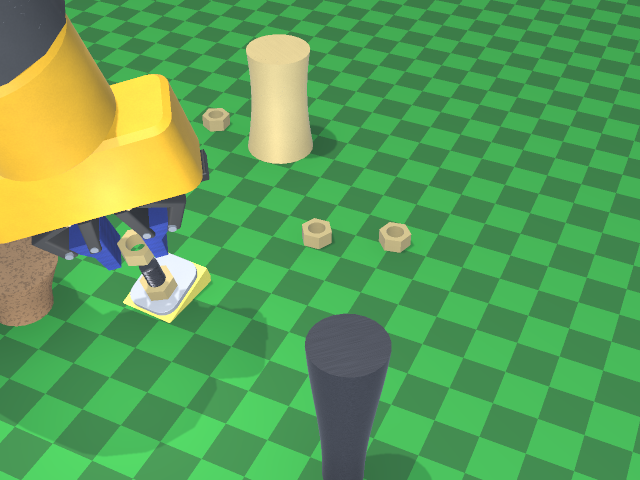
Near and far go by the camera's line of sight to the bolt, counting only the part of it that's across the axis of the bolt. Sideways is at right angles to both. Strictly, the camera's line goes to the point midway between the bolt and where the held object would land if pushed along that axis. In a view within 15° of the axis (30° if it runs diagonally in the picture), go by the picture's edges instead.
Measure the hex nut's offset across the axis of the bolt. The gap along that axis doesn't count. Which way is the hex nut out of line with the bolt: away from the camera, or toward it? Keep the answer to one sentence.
It is out of line toward the camera.
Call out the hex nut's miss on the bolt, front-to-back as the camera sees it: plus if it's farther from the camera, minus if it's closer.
-2.2 mm
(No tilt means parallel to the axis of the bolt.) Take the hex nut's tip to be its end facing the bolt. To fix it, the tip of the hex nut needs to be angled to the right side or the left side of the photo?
It needs to be angled to the right side.
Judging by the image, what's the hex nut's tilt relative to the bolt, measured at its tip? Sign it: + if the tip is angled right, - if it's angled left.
-5°
